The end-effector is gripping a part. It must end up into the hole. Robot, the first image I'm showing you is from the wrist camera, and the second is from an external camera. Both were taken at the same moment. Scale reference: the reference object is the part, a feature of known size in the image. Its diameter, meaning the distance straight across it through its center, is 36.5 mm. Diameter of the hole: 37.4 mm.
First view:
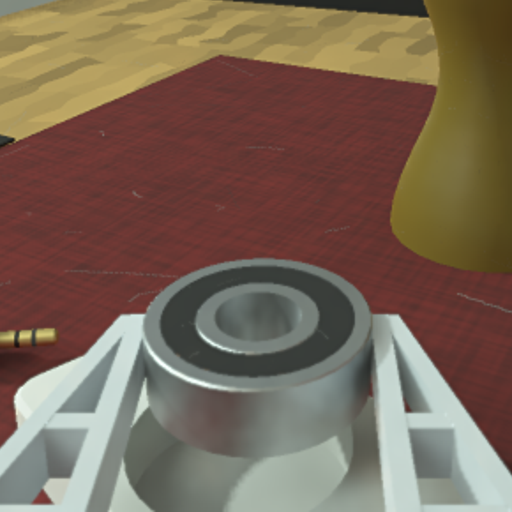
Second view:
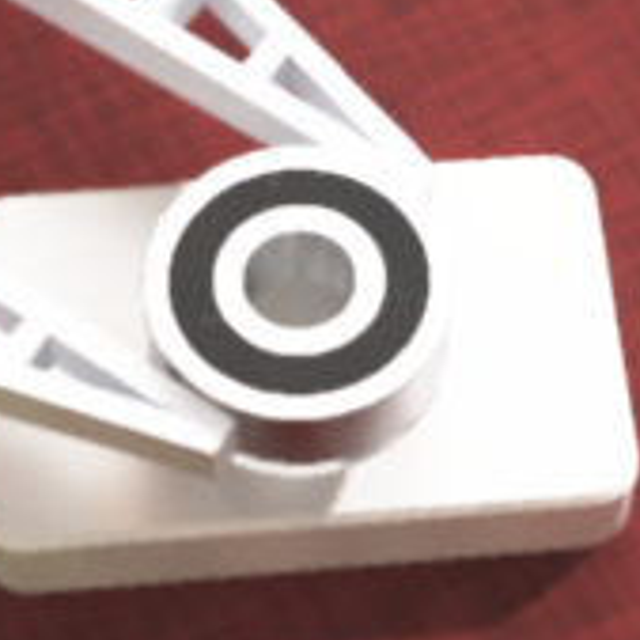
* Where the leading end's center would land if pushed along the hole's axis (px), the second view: (300, 369)
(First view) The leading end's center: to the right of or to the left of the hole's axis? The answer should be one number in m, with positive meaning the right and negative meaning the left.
0.0036
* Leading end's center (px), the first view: (259, 376)
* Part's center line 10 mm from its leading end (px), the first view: (258, 324)
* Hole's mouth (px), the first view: (239, 440)
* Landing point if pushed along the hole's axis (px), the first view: (261, 429)
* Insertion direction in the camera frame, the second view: [-0.02, 0.54, 0.84]
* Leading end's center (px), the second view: (300, 327)
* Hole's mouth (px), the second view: (297, 337)
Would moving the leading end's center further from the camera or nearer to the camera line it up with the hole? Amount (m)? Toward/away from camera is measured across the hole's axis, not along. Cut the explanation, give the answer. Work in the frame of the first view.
0.0024 m nearer
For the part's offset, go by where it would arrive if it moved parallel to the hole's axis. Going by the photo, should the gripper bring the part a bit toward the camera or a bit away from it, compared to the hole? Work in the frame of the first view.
A bit toward the camera, 2.4 mm.
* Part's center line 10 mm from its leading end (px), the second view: (299, 286)
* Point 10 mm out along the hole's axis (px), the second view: (297, 297)
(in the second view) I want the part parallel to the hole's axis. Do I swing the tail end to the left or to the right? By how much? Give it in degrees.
1° right
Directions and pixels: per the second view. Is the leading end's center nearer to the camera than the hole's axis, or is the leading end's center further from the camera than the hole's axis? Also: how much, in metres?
0.0043 m nearer
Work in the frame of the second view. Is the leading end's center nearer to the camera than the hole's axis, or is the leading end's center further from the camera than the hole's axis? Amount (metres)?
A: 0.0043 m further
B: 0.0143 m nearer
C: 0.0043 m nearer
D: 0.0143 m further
C
